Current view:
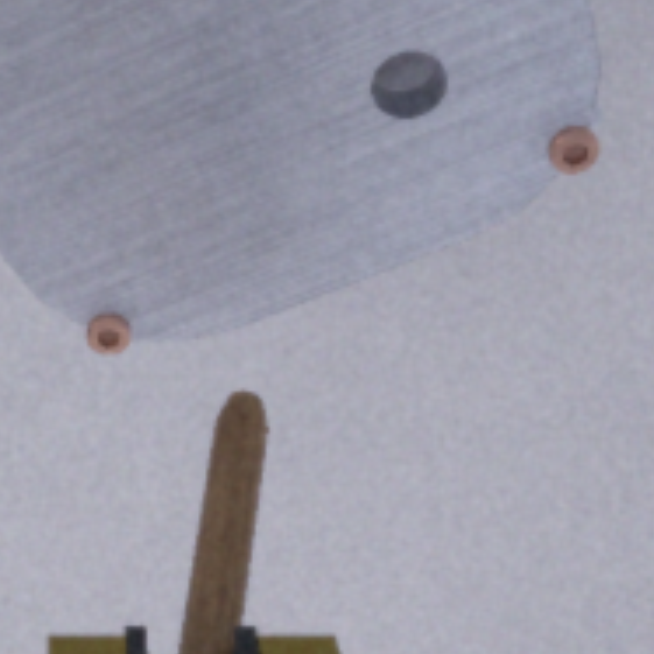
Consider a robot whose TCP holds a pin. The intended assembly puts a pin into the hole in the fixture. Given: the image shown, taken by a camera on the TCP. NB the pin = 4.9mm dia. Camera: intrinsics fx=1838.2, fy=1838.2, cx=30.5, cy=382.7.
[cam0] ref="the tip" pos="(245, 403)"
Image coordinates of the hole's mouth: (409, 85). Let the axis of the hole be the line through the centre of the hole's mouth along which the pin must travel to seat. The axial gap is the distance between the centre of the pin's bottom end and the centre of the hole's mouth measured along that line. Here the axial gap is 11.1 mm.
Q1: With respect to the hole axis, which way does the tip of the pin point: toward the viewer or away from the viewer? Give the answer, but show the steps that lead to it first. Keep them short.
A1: Tip at (245, 403)
20 mm back along its center line: (219, 575)
If it were straight, that would be at (258, 548)
The difference has a component of 25.8 px away from the viewer
At about 8.92 px/mm, that's 25.8 / 8.92 = 2.9 mm
Its back end leans asin(2.9 / 20) = 8° that way, so its tip points toward the viewer
So: Toward
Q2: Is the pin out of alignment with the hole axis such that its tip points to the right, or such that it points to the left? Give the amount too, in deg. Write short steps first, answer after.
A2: Tip at (245, 403)
20 mm back along its center line: (219, 575)
If it were straight, that would be at (258, 548)
The difference has a component of 44.5 px to the left
At about 11.92 px/mm, that's 44.5 / 11.92 = 3.7 mm
Its back end leans asin(3.7 / 20) = 11° that way, so its tip points to the right
So: 11° right
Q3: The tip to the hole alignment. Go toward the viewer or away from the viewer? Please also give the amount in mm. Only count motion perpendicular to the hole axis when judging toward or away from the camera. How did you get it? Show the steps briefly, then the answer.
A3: Tip at (245, 403), hole at (409, 85)
Gap along the axis ≈ 11.1 mm
Pushed straight in, it lands at (238, 333)
Its miss has a component of 214.3 px away from the viewer
Scale that way ≈ 9.2 px/mm
Offset = 214.3 / 9.2 = 23.3 mm
So: 23.3 mm toward
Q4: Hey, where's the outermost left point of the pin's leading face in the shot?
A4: (227, 403)
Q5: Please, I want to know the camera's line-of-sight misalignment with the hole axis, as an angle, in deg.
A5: 29
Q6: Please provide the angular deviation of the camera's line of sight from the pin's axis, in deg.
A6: 48
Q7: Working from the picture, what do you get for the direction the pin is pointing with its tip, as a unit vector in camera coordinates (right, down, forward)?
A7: [0.19, -0.72, 0.67]
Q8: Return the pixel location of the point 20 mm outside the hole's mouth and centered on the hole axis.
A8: (441, 202)
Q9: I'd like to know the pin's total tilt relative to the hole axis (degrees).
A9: 14
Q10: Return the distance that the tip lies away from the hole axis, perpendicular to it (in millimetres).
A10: 30.1
